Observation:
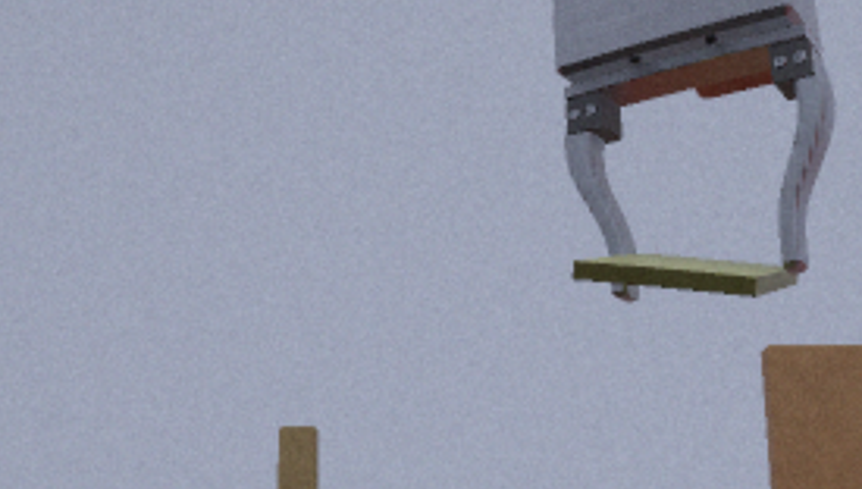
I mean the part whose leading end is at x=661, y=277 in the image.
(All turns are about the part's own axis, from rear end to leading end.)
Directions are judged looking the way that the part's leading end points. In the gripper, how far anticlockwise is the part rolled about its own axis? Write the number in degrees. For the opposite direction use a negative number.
15

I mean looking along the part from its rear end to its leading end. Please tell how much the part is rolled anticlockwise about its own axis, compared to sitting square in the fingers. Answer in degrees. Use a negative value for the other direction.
15

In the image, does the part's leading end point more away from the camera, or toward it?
toward
